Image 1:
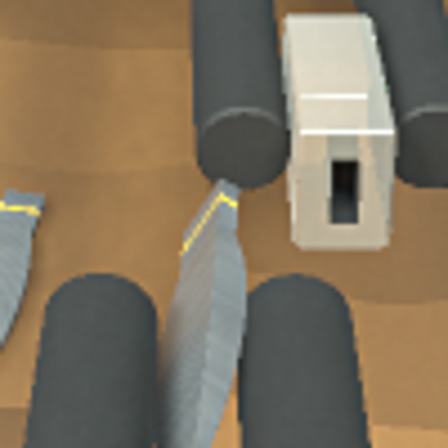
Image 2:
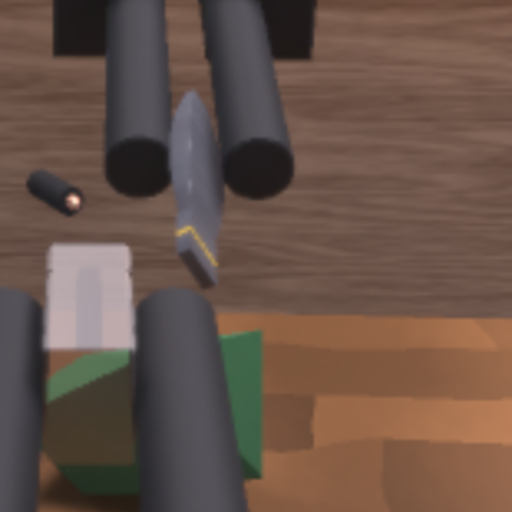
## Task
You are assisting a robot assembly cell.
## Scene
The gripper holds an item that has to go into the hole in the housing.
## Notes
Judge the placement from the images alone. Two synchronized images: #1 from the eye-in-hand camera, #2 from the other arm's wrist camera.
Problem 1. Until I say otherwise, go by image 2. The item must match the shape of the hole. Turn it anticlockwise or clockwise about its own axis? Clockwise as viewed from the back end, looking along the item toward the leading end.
anticlockwise
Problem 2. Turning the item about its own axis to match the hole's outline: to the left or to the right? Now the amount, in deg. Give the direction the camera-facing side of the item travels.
right, 31°
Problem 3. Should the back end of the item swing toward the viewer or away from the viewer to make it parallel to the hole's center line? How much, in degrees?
away, 9°
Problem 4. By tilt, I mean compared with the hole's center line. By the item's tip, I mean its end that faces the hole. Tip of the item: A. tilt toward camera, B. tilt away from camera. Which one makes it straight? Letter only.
A
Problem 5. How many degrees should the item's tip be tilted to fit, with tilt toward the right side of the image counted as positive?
5°
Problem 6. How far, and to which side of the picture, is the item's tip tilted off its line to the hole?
5° to the left
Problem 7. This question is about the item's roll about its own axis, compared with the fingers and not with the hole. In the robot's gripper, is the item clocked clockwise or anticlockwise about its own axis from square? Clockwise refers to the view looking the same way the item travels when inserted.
clockwise
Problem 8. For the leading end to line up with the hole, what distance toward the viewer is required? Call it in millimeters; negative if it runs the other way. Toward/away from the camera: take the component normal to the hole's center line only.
0
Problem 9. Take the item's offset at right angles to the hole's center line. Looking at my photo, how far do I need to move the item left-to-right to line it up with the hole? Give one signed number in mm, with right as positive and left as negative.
-16 mm
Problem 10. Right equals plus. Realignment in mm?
-16 mm
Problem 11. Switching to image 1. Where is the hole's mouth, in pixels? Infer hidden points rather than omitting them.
[345, 192]
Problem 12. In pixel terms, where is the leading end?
[211, 208]
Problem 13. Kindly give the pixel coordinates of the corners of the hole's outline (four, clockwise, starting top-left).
[332, 159], [361, 159], [358, 223], [329, 223]
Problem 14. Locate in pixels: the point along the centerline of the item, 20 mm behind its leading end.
[202, 311]
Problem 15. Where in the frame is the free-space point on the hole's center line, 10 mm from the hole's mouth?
[354, 251]
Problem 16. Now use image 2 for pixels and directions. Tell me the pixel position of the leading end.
[197, 269]
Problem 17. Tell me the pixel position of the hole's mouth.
[89, 296]
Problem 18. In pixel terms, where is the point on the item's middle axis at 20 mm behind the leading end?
[197, 183]
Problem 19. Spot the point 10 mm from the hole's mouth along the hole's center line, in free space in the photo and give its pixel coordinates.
[89, 258]
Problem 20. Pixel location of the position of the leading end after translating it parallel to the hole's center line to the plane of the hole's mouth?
[199, 287]
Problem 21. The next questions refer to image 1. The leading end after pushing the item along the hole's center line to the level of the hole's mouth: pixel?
[210, 183]
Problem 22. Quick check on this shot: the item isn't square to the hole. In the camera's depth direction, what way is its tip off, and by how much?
Away from the camera, 10°
